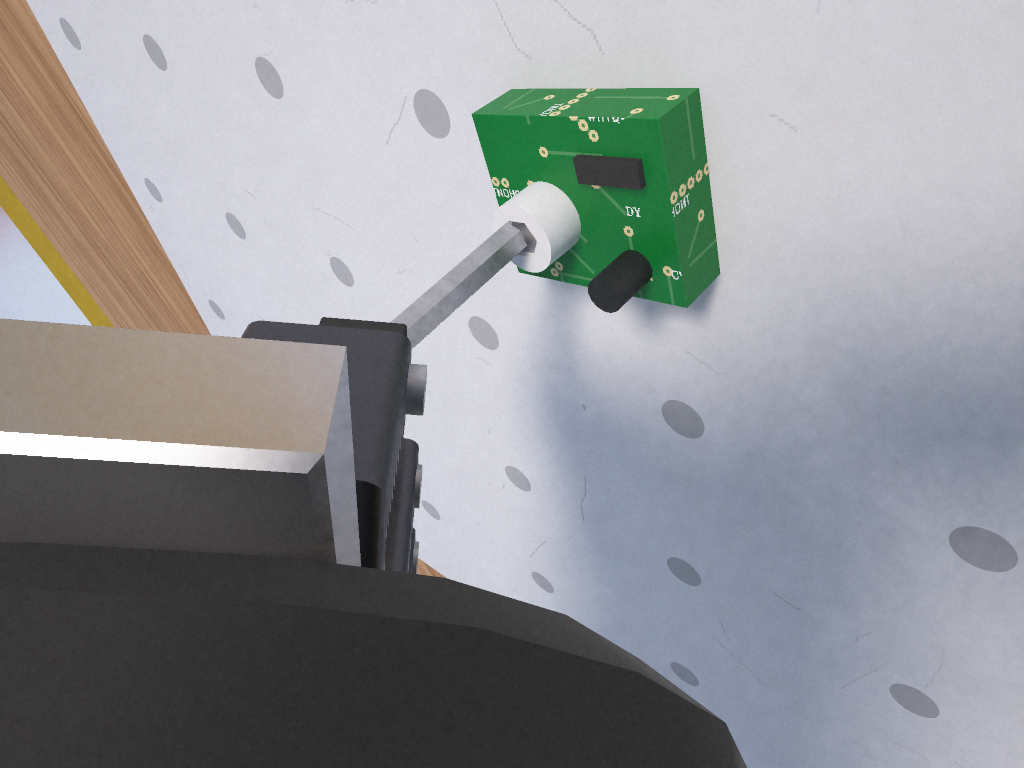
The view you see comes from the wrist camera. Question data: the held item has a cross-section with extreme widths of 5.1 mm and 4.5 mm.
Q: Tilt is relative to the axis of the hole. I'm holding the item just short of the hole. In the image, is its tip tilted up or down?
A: Up
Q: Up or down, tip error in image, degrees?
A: Up 3°
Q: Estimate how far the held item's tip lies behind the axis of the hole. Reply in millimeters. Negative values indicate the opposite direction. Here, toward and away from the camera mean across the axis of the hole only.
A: 0
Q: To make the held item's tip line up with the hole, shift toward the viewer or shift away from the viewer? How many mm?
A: 0 mm
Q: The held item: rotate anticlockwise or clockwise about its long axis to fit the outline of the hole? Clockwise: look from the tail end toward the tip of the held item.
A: Anticlockwise
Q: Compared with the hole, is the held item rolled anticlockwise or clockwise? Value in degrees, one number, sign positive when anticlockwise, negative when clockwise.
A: -23
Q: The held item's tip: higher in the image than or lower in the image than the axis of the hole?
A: Higher
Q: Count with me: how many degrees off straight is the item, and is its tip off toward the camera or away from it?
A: 2 degrees, toward the camera.
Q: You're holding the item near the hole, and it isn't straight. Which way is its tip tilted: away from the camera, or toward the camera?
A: toward
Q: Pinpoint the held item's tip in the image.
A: [514, 236]
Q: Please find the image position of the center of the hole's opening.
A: [521, 239]
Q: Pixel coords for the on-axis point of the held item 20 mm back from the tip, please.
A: [422, 317]
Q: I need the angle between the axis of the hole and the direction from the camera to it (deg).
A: 53°
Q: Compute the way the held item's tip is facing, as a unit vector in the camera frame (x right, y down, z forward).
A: [0.63, -0.64, 0.45]
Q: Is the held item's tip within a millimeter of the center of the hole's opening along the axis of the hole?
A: Yes
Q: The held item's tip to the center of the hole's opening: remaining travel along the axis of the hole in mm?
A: 0 mm
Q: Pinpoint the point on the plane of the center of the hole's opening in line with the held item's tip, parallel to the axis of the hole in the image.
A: [515, 235]
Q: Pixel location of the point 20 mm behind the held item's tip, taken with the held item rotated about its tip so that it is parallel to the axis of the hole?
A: [419, 310]
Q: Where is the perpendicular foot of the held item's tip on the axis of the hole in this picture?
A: [519, 240]
